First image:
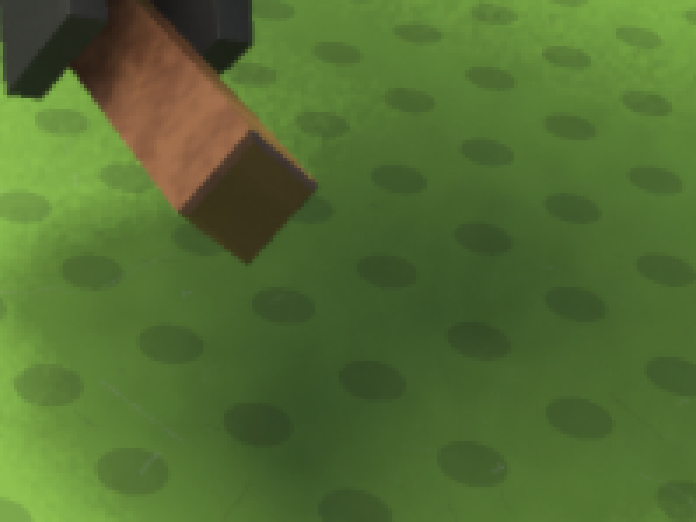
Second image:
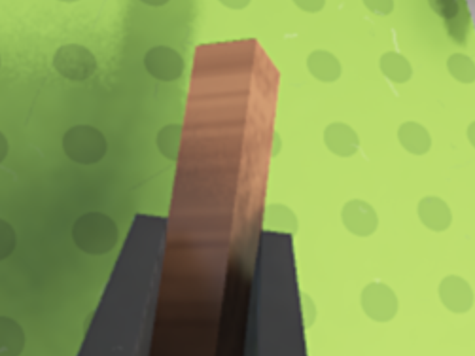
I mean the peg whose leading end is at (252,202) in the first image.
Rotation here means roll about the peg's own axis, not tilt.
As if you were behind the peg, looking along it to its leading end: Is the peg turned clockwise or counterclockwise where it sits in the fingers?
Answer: Counterclockwise

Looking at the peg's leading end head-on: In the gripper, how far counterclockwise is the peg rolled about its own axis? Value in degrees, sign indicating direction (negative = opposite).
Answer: -27
